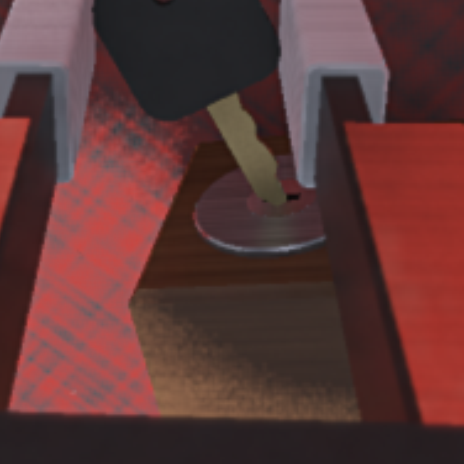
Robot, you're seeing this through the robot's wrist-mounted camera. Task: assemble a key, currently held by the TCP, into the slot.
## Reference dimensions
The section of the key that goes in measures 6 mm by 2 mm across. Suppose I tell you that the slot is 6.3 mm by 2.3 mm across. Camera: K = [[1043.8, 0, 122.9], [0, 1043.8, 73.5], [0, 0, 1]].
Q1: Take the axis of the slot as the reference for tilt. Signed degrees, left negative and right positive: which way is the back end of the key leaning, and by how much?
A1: -15°
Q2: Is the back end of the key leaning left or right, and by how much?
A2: Left, 15°
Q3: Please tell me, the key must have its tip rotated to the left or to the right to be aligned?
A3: To the left.
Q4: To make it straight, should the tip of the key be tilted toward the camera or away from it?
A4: The tip should be tilted 5° away from the camera.
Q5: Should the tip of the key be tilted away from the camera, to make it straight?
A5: Yes
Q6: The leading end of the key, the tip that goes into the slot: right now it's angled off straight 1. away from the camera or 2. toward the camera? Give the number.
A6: 2
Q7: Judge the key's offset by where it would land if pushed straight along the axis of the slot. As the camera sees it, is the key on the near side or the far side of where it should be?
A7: the near side
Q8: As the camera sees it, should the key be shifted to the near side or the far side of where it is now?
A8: the far side
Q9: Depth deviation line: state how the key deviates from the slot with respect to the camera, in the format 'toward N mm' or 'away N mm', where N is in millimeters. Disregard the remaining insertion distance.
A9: toward 1.8 mm
